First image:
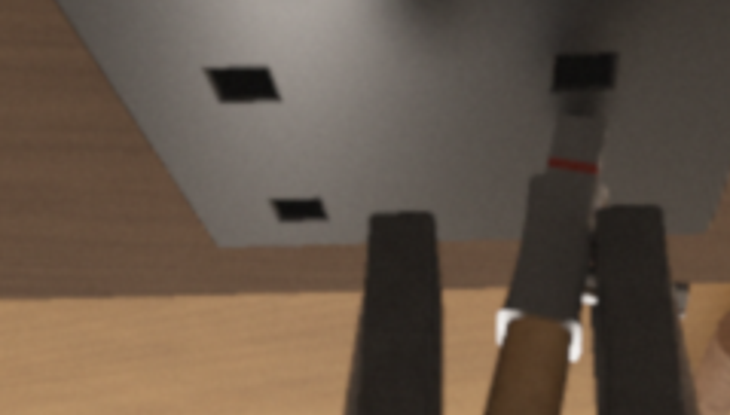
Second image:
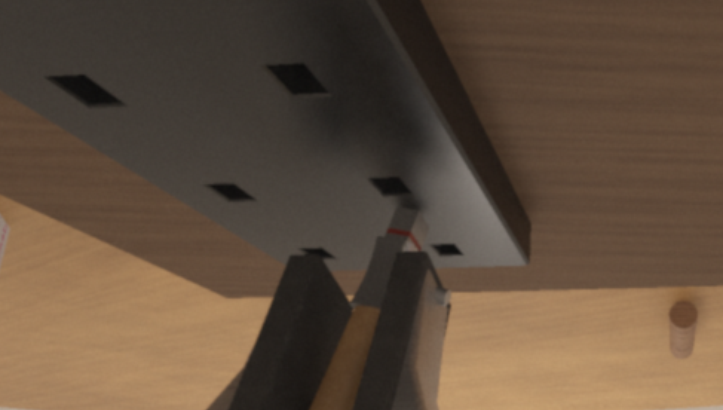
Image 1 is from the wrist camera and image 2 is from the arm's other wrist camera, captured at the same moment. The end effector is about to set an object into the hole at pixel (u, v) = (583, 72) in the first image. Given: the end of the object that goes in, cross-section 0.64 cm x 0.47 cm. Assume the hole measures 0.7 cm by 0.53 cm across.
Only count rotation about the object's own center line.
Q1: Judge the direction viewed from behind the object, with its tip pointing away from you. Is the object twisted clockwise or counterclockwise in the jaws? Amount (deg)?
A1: clockwise, 1°

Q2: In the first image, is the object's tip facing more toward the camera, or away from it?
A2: away

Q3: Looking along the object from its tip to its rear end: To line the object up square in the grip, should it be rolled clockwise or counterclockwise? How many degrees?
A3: clockwise, 1°

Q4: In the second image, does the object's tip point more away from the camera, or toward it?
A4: away
